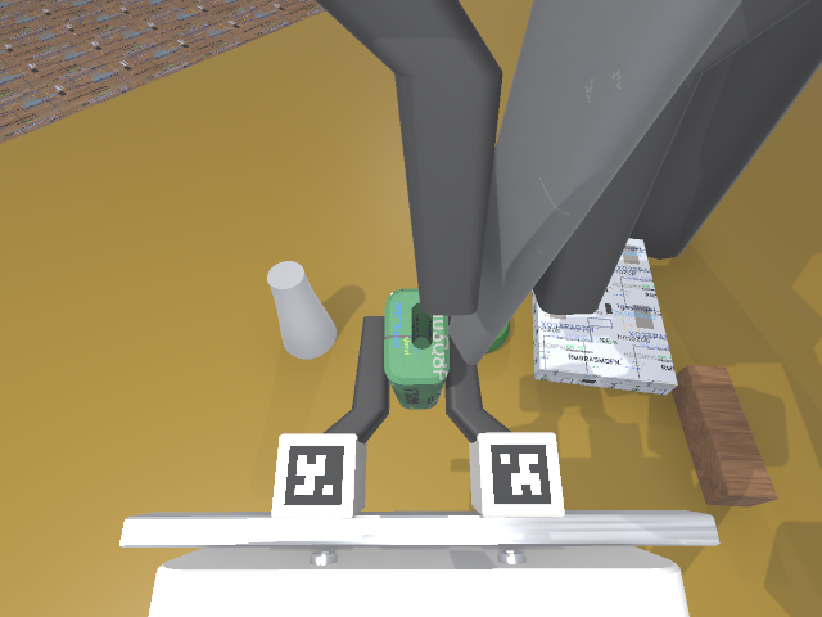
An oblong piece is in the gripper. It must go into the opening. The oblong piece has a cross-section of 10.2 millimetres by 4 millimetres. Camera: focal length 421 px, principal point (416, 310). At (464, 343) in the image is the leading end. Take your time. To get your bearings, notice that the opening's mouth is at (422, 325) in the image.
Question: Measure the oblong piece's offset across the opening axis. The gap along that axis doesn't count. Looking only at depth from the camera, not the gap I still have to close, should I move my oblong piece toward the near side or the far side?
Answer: Toward the far side.
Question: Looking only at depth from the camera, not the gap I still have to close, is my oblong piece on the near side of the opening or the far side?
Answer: It's on the near side.
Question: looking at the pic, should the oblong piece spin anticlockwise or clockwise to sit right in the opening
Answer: clockwise
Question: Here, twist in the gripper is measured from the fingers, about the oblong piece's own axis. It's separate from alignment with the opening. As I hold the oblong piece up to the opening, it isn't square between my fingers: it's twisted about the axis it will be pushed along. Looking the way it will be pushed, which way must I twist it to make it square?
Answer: Clockwise
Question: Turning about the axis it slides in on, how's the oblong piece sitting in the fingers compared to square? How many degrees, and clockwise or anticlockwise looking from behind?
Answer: 28 degrees anticlockwise
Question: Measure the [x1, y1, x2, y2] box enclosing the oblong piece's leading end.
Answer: [448, 322, 481, 364]
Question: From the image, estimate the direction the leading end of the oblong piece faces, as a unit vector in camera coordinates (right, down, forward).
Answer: [0.00, 0.31, 0.95]
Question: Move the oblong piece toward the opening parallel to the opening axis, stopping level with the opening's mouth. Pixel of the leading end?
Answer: (463, 346)
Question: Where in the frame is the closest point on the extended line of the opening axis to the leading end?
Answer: (422, 321)
